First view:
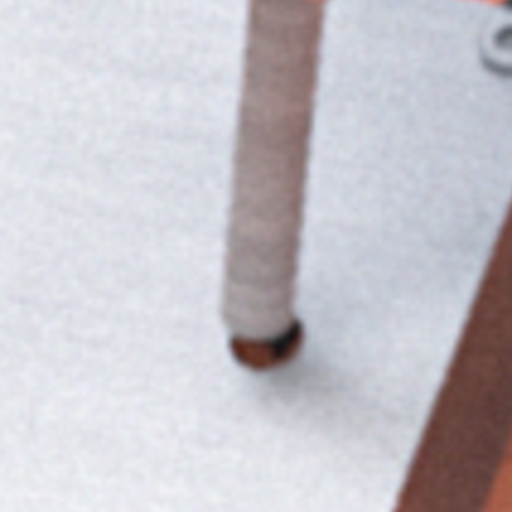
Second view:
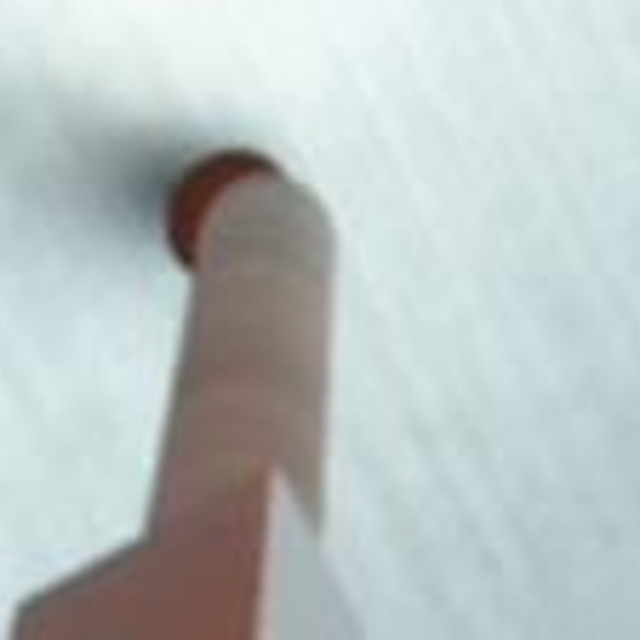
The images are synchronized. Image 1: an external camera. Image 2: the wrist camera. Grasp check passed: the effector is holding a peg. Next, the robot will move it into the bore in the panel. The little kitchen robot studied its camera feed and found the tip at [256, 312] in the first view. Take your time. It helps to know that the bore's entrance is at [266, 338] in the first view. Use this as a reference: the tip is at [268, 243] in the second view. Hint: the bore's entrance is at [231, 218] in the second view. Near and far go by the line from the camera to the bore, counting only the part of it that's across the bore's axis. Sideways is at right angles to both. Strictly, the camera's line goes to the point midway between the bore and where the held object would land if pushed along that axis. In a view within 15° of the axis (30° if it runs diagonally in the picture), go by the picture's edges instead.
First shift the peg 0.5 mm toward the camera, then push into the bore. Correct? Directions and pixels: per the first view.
No. That move goes the wrong way. Tilt the peg's back end 16.1° left and 9.7° toward the camera, pivoting on its tip. Move the peg 0.5 mm away from the camera. Then guide it straight in.
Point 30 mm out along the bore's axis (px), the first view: [212, 161]
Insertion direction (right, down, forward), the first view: [0.00, 0.66, 0.75]
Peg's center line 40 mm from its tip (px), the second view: [225, 601]
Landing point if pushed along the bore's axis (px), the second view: [239, 210]
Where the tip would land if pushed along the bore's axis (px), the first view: [265, 343]
